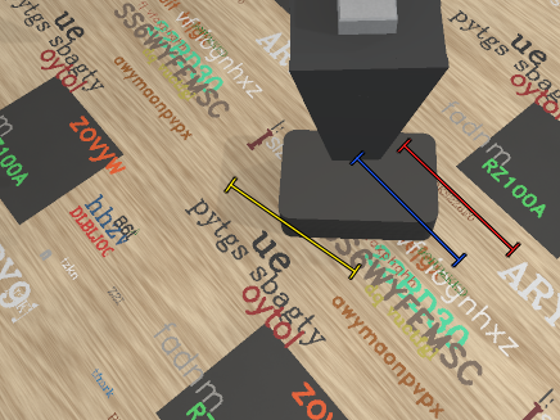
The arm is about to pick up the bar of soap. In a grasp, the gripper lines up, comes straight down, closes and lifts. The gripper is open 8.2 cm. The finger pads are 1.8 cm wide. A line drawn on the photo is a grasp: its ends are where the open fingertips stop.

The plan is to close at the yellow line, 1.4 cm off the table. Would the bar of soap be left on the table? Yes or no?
Yes
